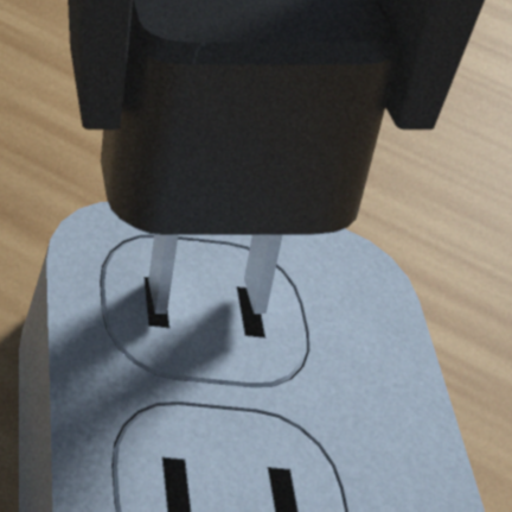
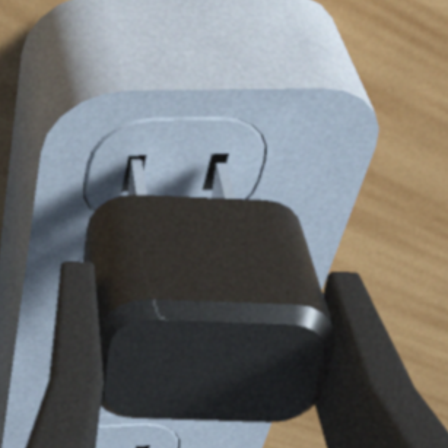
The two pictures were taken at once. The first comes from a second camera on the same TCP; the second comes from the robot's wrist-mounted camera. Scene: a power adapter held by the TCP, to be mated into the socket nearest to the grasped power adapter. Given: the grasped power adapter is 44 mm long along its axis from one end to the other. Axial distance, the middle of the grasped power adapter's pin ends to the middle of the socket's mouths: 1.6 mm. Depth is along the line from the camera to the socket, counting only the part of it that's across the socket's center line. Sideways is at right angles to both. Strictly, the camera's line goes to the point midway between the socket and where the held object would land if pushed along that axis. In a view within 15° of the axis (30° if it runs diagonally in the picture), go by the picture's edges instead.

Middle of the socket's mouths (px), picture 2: [174, 172]
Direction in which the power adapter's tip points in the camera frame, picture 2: [-0.02, -0.59, 0.81]
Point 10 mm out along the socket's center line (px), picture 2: [188, 220]
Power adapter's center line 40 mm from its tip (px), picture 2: [208, 349]

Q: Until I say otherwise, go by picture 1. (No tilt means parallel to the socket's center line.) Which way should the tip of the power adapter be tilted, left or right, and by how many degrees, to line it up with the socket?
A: Left, 12 degrees

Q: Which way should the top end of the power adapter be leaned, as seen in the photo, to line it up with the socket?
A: Right
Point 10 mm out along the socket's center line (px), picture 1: [226, 262]
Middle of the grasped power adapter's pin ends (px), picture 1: [205, 298]
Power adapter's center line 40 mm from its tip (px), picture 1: [249, 38]
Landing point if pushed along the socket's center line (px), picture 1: [202, 304]
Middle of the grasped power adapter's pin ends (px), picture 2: [176, 178]

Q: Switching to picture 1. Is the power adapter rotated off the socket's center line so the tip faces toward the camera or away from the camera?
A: Toward

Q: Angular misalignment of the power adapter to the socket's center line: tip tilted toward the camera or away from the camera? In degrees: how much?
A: Toward, 6°
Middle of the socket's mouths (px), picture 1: [203, 306]
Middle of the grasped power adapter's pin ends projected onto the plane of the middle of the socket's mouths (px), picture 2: [174, 171]
